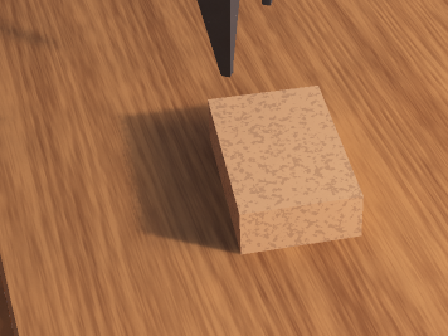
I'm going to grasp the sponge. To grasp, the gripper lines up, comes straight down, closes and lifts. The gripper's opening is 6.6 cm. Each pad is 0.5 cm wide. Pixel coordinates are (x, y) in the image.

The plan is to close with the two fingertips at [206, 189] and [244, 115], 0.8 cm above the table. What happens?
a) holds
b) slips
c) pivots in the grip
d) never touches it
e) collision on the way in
b
